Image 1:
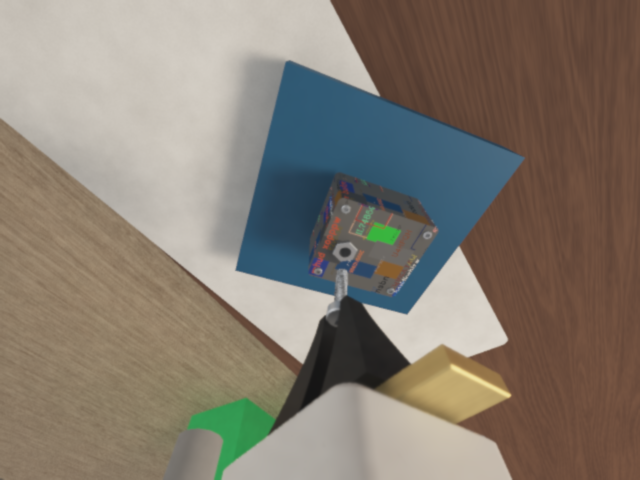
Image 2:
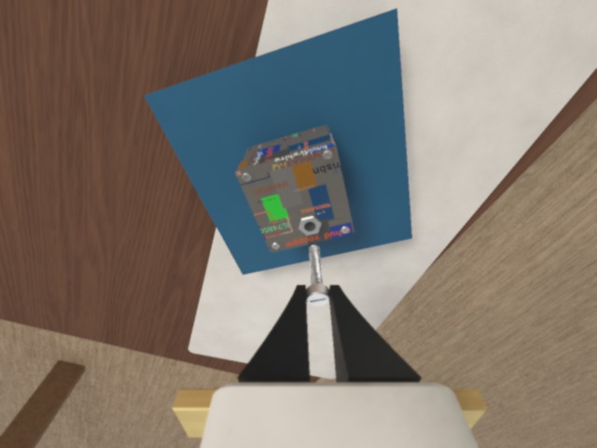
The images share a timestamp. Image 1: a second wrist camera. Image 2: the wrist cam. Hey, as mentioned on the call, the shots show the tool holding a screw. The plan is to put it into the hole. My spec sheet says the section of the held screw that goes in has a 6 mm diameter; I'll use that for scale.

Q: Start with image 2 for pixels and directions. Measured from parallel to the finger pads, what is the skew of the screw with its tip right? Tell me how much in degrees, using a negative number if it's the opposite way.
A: -1
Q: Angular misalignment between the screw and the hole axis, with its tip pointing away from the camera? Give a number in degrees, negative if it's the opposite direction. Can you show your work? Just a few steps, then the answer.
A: Tip at (314,248)
30 mm back along its center line: (317,293)
If it were straight, that would be at (317,288)
The difference has a component of 5.7 px away from the camera
At about 1.47 px/mm, that's 5.7 / 1.47 = 3.9 mm
Its back end leans asin(3.9 / 30) = 7° that way, so its tip points towards the camera
So: -7
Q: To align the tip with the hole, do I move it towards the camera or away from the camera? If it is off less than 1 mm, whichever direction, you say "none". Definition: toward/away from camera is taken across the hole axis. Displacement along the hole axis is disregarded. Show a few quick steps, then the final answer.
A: Image 2: tip at (314,248), hole at (309,226)
Image 1: tip at (342,273), hole at (345,252)
Let g be the gap along the axis, d the offset away from image 2's camera, and s the offset to the right in image 2
s ≈ 1.6 mm
In image 2 it looks 12.4 mm out along the axis: 0.56 g + 0.83 d - 0.01 s = 12.4
In image 1 it looks 10.7 mm out along the axis: 0.59 g - 0.51 d + 0.63 s = 10.7
Solving: g = 18.5 mm, d = 2.4 mm
So: Towards
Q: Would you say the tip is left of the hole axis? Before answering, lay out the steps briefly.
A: Tip at (314,248), hole at (309,226)
Gap along the axis ≈ 18.5 mm
Pushed straight in, it lands at (312,229)
Its miss has a component of 2.5 px right
Scale that way ≈ 1.62 px/mm
Offset = 2.5 / 1.62 = 1.5 mm
So: No
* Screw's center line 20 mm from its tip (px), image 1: (340,298)
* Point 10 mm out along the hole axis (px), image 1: (346,263)
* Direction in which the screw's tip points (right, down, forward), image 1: [0.11, -0.49, 0.86]
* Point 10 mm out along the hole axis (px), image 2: (310,236)
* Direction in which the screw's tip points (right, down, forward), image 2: [-0.01, -0.65, 0.76]
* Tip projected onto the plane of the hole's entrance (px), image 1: (340,252)
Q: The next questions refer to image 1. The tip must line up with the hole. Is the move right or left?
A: Right
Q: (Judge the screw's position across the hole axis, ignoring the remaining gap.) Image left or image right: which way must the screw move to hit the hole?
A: Image right
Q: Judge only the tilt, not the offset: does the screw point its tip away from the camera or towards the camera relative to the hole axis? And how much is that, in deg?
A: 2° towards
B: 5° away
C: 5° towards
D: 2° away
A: B
